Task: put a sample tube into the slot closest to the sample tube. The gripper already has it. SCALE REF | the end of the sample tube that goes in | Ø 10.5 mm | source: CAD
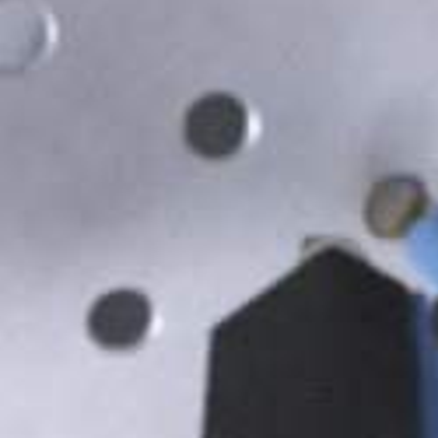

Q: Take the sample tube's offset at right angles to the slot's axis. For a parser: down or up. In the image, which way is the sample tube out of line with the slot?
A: down
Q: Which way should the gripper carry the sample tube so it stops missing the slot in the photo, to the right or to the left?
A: It should carry it to the left.
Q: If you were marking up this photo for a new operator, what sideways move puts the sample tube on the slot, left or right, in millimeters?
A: Left, 5.4 mm
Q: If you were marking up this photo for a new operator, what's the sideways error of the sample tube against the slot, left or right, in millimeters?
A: Right, 5.4 mm
